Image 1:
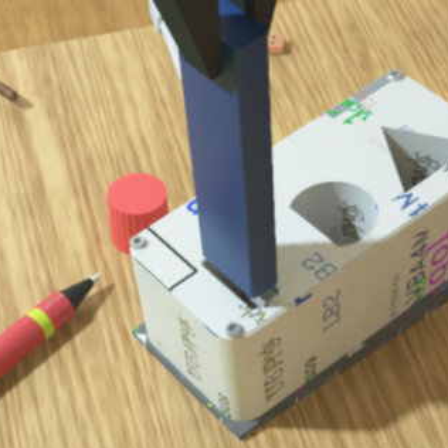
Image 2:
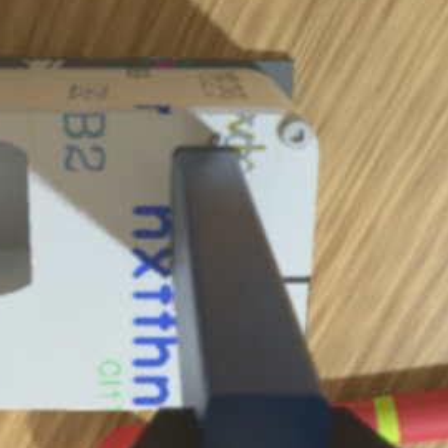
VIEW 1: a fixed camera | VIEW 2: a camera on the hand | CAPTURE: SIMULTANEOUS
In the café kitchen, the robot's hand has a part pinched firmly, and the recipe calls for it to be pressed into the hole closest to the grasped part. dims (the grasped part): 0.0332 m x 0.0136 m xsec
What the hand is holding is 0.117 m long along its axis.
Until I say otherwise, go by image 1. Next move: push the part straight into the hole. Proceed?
Yes. It's lined up and straight, so push it straight in.
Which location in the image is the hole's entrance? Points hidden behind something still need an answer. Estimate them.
(240, 276)
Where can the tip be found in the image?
(239, 267)
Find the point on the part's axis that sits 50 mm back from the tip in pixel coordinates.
(232, 174)
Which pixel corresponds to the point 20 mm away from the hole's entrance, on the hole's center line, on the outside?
(237, 242)
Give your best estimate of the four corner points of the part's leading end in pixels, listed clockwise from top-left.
(200, 253), (226, 236), (280, 281), (253, 300)
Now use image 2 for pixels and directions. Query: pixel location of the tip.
(205, 226)
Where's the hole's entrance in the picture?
(203, 219)
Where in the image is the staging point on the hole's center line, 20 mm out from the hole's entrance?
(209, 247)
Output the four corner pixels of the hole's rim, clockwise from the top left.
(173, 145), (237, 145), (232, 290), (171, 289)
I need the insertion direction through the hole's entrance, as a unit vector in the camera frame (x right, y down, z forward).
[0.00, -0.37, 0.93]
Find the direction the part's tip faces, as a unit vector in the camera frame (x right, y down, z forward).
[0.01, -0.37, 0.93]
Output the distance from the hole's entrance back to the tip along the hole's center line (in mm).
6 mm
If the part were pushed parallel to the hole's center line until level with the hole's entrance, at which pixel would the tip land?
(203, 219)
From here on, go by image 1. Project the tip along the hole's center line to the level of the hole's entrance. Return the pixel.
(240, 276)
